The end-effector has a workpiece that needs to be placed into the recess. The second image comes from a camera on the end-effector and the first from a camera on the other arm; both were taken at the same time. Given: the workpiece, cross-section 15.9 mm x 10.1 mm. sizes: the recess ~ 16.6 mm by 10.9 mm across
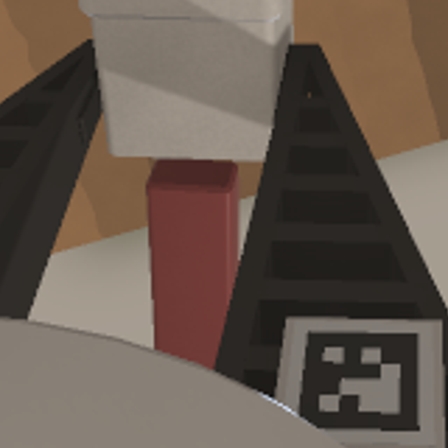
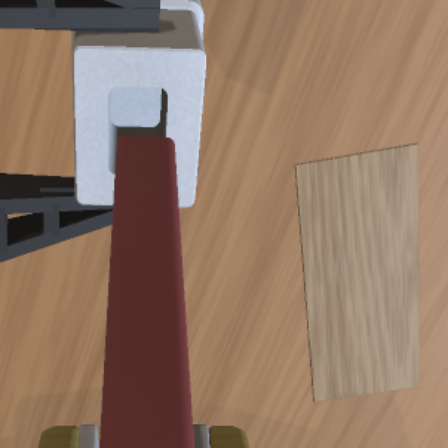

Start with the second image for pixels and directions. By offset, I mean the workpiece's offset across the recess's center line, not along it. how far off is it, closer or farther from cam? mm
farther, 3.7 mm
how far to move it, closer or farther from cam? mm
closer, 3.7 mm
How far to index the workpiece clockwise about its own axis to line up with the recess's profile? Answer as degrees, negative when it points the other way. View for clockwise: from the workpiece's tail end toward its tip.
-1
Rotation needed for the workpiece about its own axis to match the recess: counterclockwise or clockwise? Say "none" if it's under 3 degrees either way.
none
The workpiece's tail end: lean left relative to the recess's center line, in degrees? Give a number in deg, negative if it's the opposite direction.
1
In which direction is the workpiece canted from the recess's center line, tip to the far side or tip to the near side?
near side
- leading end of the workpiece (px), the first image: (193, 171)
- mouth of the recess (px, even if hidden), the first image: (206, 123)
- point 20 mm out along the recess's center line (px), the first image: (213, 213)
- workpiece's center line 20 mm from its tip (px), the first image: (195, 257)
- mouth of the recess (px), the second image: (137, 132)
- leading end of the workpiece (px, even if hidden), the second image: (143, 177)
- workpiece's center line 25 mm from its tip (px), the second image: (143, 251)
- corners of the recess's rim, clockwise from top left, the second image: (108, 85), (168, 87), (163, 176), (108, 175)
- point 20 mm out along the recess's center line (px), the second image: (138, 177)
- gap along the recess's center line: 11.5 mm
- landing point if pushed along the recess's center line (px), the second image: (142, 152)
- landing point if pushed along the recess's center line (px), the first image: (188, 118)
